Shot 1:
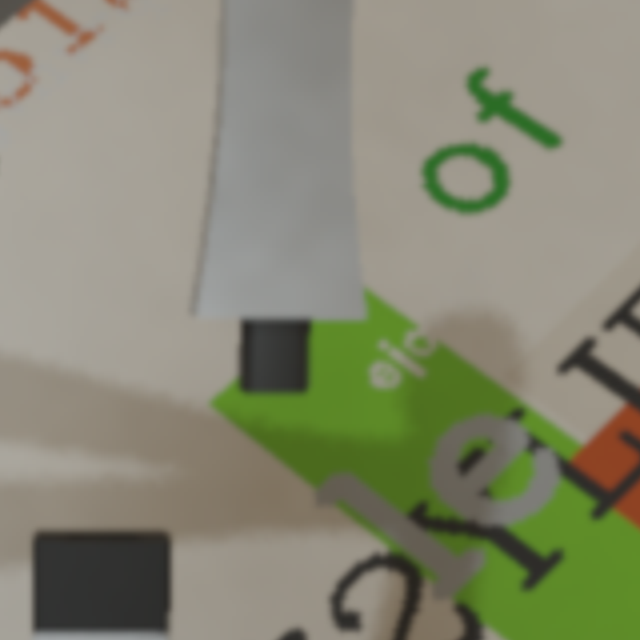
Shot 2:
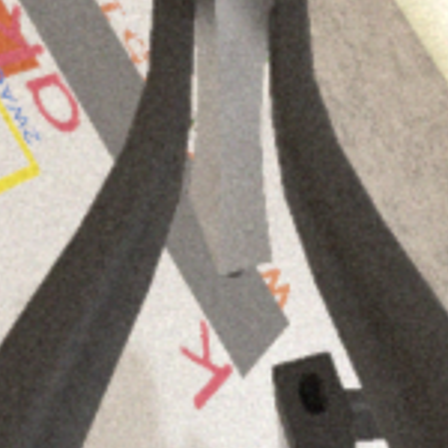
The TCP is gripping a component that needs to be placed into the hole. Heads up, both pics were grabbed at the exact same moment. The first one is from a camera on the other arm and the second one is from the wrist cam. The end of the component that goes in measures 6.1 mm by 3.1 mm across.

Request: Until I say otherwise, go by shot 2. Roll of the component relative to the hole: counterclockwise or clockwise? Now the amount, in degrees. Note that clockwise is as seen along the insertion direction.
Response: Counterclockwise, 2.9 deg
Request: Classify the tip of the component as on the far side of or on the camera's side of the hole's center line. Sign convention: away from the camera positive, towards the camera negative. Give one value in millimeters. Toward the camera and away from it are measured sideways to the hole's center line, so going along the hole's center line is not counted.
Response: 13.1
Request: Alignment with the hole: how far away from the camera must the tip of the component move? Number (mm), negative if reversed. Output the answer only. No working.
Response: -13.1
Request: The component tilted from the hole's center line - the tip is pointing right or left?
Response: Left
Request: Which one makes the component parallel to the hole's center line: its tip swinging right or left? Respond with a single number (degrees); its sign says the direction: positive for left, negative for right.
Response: -4.4
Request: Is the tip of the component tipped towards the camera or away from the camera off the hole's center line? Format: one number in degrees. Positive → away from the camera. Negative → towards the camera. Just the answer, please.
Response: -0.8
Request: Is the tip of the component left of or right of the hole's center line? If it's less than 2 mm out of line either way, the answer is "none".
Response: Left
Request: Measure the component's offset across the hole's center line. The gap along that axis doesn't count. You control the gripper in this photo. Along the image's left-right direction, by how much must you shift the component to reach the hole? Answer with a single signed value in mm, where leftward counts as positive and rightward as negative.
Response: -8.9 mm
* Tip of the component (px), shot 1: (273, 392)
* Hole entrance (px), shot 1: (102, 535)
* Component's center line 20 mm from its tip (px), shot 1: (280, 149)
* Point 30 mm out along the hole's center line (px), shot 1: (105, 161)
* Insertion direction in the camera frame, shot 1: [-0.01, 0.99, 0.16]
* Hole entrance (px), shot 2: (312, 393)
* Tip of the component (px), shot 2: (230, 260)
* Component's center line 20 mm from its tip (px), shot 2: (228, 151)
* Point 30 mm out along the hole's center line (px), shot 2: (300, 238)
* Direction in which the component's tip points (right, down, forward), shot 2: [-0.01, 0.82, 0.57]
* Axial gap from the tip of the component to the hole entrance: 11.7 mm
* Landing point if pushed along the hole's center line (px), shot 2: (237, 316)
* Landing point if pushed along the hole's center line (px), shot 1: (269, 529)
